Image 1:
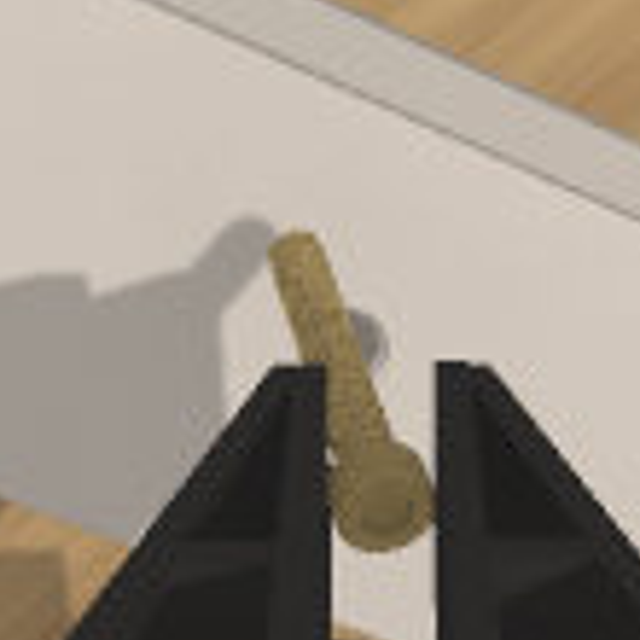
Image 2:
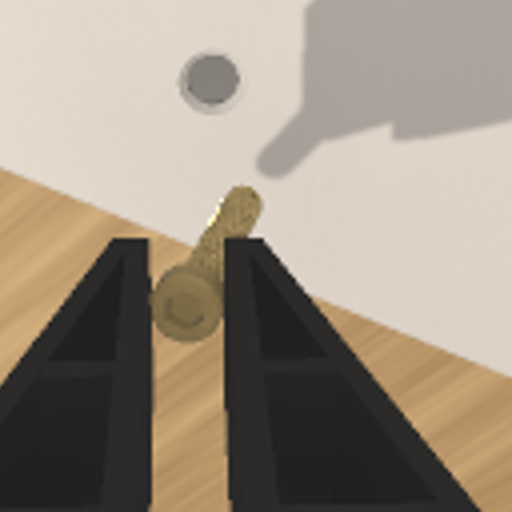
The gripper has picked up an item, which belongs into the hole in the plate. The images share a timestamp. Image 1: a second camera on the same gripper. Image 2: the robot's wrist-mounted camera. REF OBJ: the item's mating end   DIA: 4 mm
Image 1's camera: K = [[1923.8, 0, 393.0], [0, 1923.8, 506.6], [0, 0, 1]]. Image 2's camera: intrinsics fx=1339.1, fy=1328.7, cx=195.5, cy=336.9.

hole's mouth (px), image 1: (342, 348)
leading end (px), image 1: (295, 252)
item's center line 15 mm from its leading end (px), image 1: (337, 375)
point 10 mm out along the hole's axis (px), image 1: (341, 412)
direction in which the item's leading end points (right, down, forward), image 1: [-0.22, -0.62, 0.75]
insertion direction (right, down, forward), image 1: [-0.01, -0.52, 0.85]
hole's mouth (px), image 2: (213, 82)
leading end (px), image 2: (244, 203)
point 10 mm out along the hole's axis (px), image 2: (215, 120)
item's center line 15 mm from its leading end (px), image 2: (216, 252)
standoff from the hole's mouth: 6 mm
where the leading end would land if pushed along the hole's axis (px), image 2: (241, 177)
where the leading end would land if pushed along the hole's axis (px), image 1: (297, 217)
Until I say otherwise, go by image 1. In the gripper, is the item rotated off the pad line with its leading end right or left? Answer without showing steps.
left
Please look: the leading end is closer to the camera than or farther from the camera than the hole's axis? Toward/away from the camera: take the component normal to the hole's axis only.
closer
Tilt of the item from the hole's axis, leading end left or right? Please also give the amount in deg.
12 degrees left
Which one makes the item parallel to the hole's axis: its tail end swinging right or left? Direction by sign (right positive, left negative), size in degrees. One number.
-12
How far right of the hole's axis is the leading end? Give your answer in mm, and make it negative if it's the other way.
-4
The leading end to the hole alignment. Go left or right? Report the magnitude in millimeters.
4 mm right
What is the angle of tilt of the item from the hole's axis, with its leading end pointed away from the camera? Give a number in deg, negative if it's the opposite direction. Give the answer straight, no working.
-7
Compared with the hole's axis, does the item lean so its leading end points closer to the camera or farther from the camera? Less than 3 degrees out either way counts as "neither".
closer
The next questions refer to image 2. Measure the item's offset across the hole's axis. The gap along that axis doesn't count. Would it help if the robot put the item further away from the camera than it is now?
No
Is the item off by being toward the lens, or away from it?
Away from the lens, 11 mm.
